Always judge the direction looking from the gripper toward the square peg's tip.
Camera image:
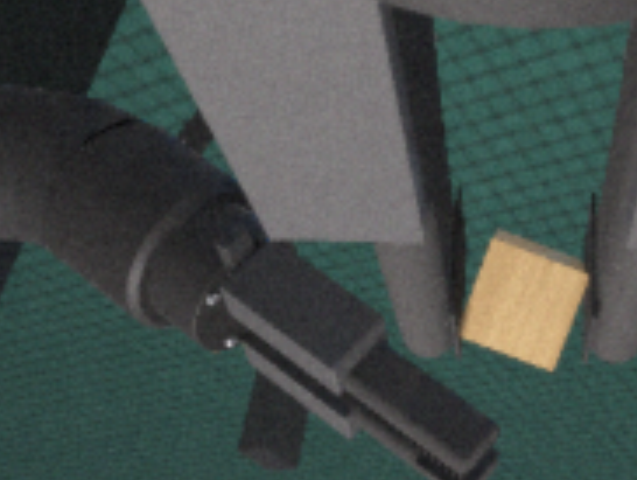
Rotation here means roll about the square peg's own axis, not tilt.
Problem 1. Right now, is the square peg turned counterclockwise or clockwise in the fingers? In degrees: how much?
19° clockwise

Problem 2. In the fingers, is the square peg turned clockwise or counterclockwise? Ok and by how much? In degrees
19° clockwise
